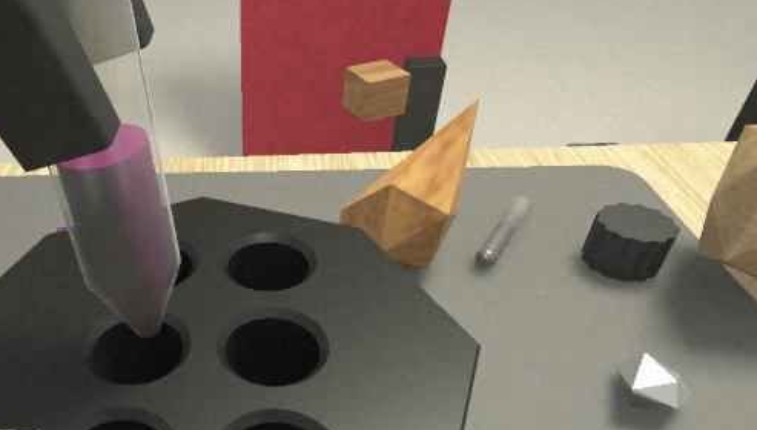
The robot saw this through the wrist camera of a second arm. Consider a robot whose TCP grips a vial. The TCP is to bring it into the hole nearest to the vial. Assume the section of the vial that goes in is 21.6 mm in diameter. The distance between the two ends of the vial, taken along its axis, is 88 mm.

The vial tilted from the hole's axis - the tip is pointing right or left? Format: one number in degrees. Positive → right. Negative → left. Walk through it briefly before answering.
Tip at (148,330)
50 mm back along its center line: (98,138)
If it were straight, that would be at (118,137)
The difference has a component of 19.6 px left
At about 5.35 px/mm, that's 19.6 / 5.35 = 3.7 mm
Its top leans asin(3.7 / 50) = 4° that way, so its tip points right
Answer: 4
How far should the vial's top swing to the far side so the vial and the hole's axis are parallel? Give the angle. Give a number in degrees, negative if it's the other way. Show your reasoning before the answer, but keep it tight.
If it were straight, the vial would be seen about 47° from end-on
It's seen about 48° from end-on
Its top leans 48 - 47 = 1° to the far side, so its tip points to the near side
Answer: -1
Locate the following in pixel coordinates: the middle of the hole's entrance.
(136,343)
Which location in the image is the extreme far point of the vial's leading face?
(147,322)
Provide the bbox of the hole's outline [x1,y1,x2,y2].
[90, 312, 182, 378]
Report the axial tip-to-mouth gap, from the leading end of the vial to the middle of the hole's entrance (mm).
2.9 mm
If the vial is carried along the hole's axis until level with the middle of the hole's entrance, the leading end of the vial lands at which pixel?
(149,338)
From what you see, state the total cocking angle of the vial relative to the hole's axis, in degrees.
4°
